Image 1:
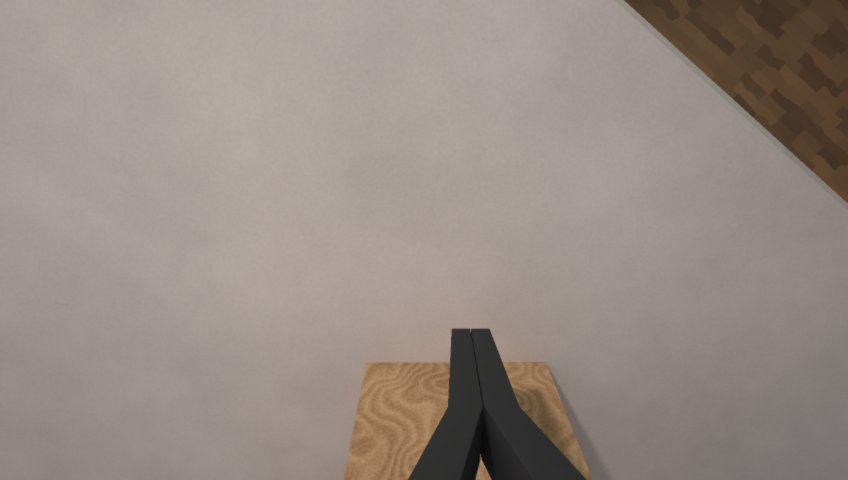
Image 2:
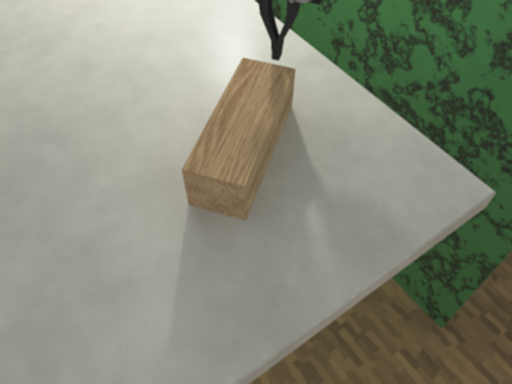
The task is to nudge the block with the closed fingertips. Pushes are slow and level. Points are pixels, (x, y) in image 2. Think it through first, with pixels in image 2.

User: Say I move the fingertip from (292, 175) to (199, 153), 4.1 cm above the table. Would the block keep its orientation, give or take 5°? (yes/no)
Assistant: Center of mass: (244, 134)
Looking along the push, its line passes 4.8 cm left of the center of mass.
Pushing on the left turns it clockwise.
Answer: no
